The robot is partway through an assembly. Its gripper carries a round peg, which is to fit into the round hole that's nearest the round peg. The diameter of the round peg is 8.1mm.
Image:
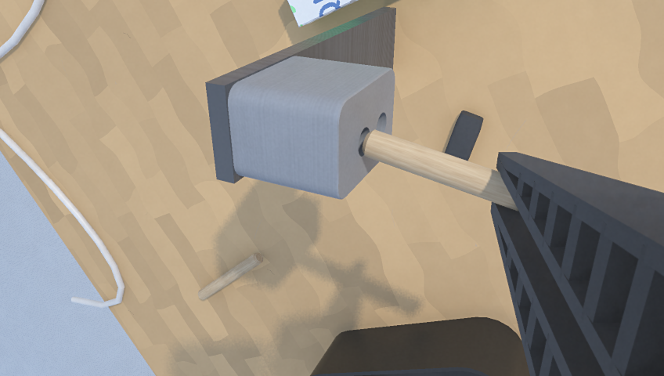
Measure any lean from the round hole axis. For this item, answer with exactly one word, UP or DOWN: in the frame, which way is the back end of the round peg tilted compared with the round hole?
DOWN
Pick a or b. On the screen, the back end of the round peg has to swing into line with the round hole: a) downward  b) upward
b
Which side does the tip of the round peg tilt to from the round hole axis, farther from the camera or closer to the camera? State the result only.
closer
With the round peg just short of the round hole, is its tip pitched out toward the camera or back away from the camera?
Out toward the camera
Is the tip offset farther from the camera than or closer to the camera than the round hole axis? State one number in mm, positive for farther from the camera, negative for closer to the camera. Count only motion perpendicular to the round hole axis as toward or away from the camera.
0
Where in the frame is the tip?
x=366, y=141
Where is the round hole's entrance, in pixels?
x=364, y=141
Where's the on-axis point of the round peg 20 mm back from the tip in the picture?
x=433, y=165
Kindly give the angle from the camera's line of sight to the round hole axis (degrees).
69.6
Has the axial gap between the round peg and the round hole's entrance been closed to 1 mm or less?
yes
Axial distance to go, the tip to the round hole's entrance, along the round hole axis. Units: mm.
1 mm
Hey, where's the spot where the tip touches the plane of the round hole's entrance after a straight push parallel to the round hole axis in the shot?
x=364, y=141
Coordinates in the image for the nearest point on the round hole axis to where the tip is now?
x=366, y=142
